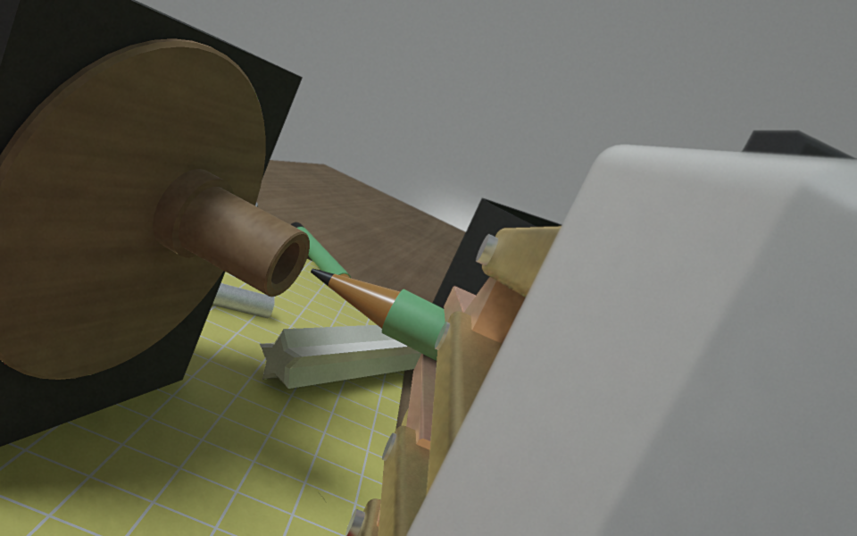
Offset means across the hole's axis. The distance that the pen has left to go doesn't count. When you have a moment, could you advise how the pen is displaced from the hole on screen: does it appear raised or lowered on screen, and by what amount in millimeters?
Raised, 1 mm
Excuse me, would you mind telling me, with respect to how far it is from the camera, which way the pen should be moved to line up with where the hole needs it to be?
Farther from the camera
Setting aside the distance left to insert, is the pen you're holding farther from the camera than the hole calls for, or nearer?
Nearer
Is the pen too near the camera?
Yes
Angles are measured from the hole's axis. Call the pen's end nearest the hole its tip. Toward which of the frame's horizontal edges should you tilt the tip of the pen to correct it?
Toward the top edge
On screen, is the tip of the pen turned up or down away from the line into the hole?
down
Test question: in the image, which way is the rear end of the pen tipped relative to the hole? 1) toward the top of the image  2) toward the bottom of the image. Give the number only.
1
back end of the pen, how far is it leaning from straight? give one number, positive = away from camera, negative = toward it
+6°
